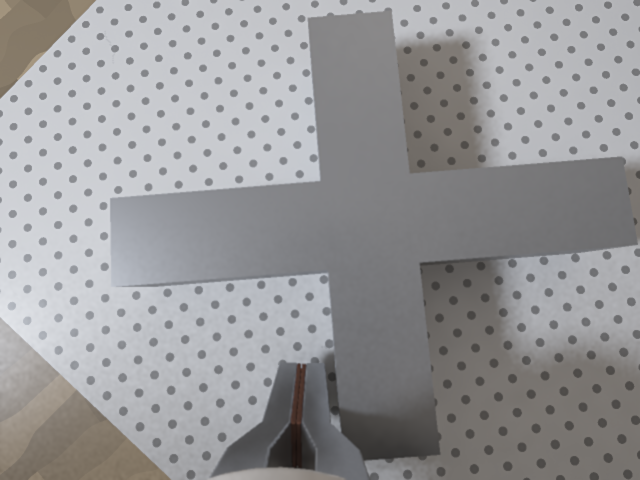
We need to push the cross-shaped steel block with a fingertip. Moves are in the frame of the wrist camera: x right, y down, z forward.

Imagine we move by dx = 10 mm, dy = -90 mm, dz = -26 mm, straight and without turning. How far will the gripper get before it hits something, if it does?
About 16 mm

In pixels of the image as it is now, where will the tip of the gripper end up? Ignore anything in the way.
(333, 86)

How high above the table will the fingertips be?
45 mm

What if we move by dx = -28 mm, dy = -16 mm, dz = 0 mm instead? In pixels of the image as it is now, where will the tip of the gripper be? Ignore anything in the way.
(219, 337)

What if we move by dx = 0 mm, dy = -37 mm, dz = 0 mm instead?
(302, 275)
